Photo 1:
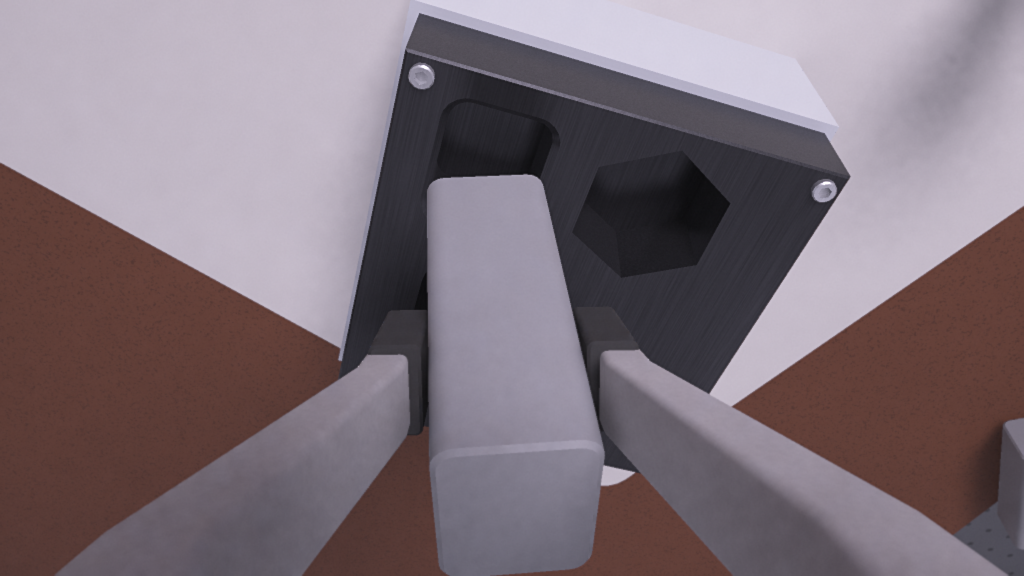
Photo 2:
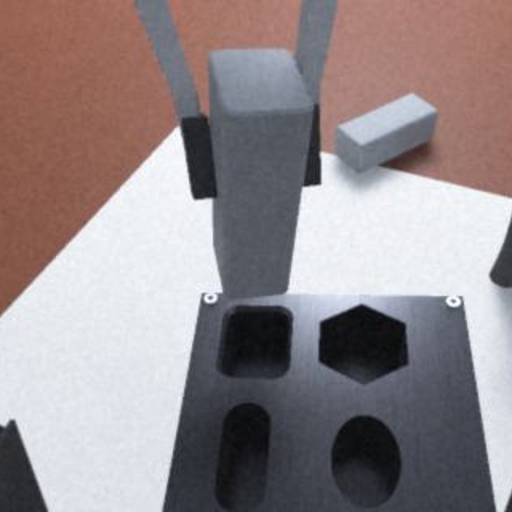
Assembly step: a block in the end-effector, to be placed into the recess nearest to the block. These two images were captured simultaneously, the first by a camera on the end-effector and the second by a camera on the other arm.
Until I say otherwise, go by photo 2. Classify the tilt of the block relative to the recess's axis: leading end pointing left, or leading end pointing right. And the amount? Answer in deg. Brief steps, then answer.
Leading end at (249, 266)
50 mm back along its center line: (255, 156)
If it were straight, that would be at (235, 157)
The difference has a component of 20.3 px right
At about 3.1 px/mm, that's 20.3 / 3.1 = 6.5 mm
Its tail end leans asin(6.5 / 50) = 7° that way, so its leading end points left
Answer: left, 7°
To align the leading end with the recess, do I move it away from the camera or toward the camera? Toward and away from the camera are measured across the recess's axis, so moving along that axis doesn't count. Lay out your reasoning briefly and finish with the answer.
Photo 2: leading end at (249, 266), recess at (255, 340)
Photo 1: leading end at (486, 237), recess at (487, 174)
Let g be the gap along the axis, d the offset away from photo 2's camera, and s the offset to the right in photo 2
s ≈ 1.8 mm
In photo 2 it looks 29.2 mm out along the axis: 0.6 g + 0.8 d = 29.2
In photo 1 it looks 14.4 mm out along the axis: 0.5 g - 0.86 d - 0.04 s = 14.4
Solving: g = 40.1 mm, d = 6.5 mm
Answer: toward
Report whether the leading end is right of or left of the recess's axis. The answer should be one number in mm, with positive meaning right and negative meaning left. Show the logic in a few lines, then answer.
Leading end at (249, 266), recess at (255, 340)
Gap along the axis ≈ 39.9 mm
Pushed straight in, it lands at (257, 328)
Its miss has a component of 3.9 px right
Scale that way ≈ 2.19 px/mm
Offset = 3.9 / 2.19 = 1.8 mm
Answer: 1.8
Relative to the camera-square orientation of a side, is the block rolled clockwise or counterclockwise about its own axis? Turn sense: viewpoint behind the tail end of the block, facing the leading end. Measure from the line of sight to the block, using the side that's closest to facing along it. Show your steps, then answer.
Across its leading end, its midline runs from (219, 269) to (279, 264)
Square to the camera, that would run from (219, 265) to (279, 268)
So it's rolled about 13° counterclockwise
Answer: counterclockwise
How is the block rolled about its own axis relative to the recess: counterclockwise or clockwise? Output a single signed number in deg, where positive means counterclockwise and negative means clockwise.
16
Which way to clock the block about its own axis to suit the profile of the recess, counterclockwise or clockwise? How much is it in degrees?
clockwise, 16°
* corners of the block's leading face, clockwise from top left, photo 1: (429, 179), (539, 175), (535, 288), (437, 293)
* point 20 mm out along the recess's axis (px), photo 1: (482, 213)
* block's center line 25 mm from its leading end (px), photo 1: (494, 307)
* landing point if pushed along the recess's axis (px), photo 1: (495, 154)
